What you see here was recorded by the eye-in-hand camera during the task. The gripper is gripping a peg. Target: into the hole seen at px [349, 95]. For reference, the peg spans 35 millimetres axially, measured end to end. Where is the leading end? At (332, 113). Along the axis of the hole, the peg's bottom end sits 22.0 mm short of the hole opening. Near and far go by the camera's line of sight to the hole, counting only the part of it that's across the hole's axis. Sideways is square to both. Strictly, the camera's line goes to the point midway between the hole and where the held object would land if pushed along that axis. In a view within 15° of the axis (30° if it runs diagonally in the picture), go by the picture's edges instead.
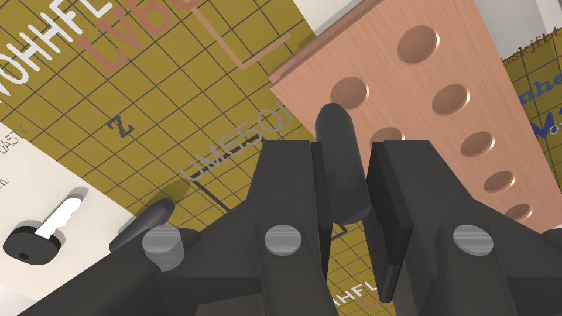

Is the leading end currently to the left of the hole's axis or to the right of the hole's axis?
Left

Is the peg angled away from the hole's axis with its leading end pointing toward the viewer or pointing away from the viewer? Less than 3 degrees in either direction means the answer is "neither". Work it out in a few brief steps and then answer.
Leading end at (332, 113)
30 mm back along its center line: (343, 188)
If it were straight, that would be at (360, 190)
The difference has a component of 6.9 px toward the viewer
At about 3.62 px/mm, that's 6.9 / 3.62 = 1.9 mm
Its rear end leans asin(1.9 / 30) = 4° that way, so its leading end points away from the viewer
So: Away

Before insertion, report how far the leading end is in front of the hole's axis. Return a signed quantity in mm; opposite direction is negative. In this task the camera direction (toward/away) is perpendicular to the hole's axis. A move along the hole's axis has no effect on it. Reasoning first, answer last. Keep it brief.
Leading end at (332, 113), hole at (349, 95)
Gap along the axis ≈ 22.0 mm
Pushed straight in, it lands at (318, 78)
Its miss has a component of 28.4 px toward the viewer
Scale that way ≈ 2.75 px/mm
Offset = 28.4 / 2.75 = 10.3 mm
So: 10.3

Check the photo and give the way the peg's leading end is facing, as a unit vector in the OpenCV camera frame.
[0.03, -0.58, 0.81]
